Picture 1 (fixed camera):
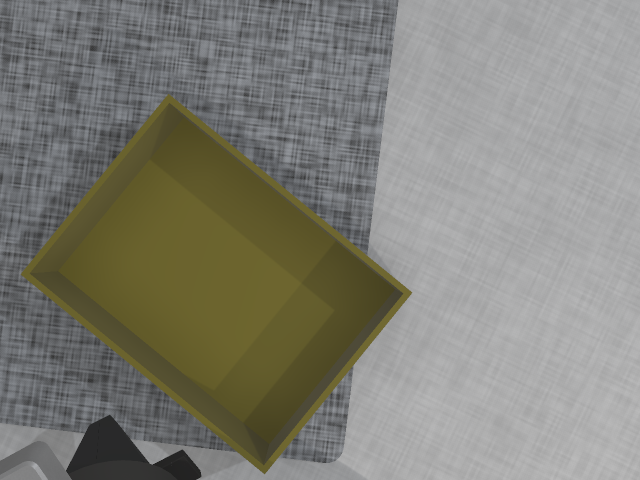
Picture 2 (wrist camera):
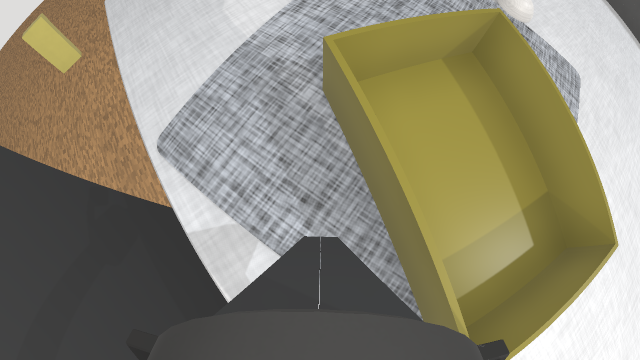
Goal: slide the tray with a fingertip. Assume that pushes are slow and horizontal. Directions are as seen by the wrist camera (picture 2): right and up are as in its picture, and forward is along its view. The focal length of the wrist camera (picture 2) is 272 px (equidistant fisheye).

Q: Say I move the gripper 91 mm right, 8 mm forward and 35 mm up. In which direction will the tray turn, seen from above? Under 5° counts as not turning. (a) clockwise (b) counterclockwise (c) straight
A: c

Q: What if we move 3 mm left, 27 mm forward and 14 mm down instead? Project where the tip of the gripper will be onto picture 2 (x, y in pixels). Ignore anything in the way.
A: (315, 256)

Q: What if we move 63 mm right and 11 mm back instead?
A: (465, 244)
